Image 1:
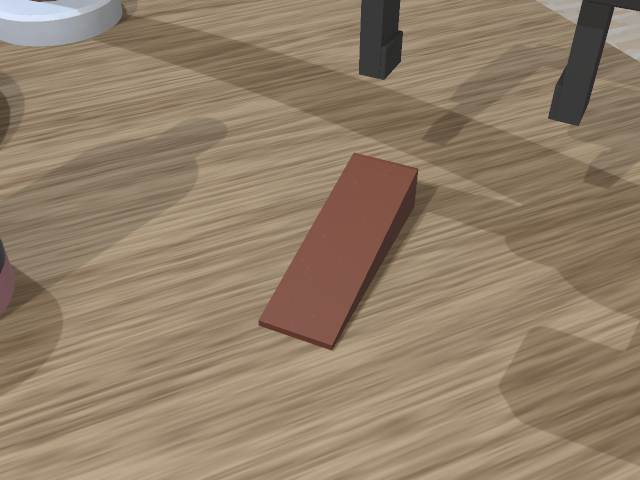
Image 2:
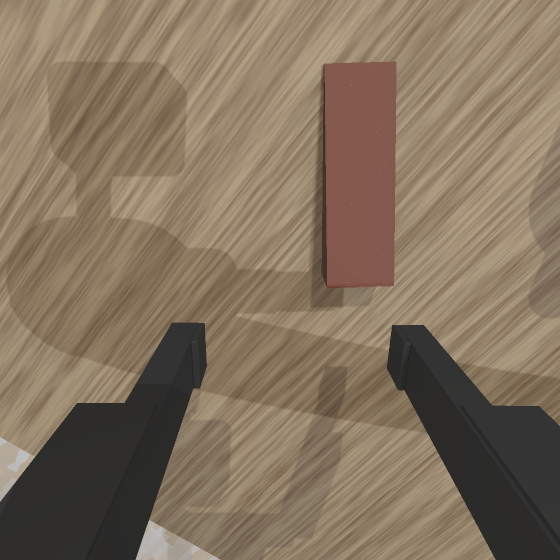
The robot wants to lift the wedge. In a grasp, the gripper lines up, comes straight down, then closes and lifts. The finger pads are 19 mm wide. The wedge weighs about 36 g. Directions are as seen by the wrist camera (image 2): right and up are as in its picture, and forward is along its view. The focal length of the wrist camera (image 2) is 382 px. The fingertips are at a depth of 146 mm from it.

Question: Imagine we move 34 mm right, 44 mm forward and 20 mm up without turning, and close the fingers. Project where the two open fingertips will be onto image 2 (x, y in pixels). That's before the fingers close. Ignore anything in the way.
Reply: (291, 288) and (431, 290)

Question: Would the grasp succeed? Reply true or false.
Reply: true

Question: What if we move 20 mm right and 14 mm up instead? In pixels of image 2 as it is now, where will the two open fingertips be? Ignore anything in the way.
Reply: (258, 307) and (441, 309)

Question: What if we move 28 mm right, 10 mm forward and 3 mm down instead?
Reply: (280, 346) and (450, 348)

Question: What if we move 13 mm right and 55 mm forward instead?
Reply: (250, 327) and (383, 328)

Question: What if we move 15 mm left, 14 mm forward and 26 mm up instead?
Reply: (176, 277) and (343, 279)
